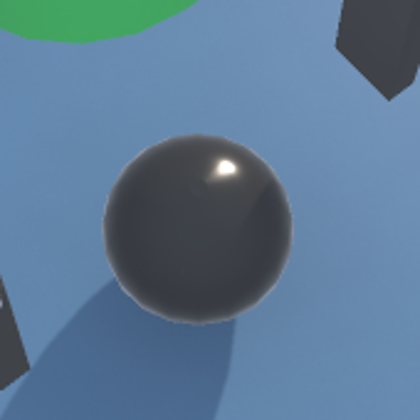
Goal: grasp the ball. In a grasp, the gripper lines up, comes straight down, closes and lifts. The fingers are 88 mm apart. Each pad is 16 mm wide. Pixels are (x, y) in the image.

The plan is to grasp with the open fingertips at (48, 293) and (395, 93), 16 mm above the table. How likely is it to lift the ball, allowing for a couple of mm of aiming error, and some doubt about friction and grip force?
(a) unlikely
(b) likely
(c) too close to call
b
